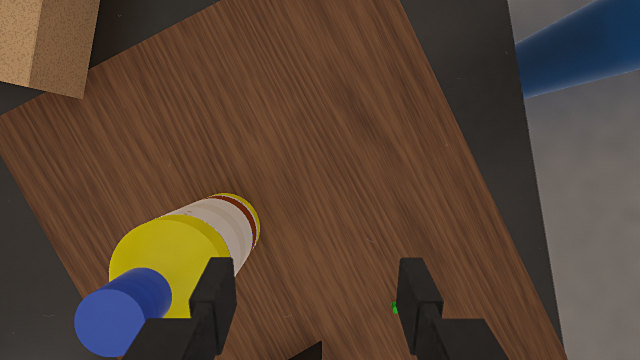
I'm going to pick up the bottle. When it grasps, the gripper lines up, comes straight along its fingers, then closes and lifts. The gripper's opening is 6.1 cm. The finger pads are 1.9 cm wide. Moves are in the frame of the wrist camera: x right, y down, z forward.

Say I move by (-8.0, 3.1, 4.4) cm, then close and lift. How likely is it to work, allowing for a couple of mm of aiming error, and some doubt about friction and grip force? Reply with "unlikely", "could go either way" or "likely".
could go either way

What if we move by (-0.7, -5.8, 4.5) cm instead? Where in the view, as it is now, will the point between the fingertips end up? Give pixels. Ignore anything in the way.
(304, 141)

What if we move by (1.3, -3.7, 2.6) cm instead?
(347, 182)
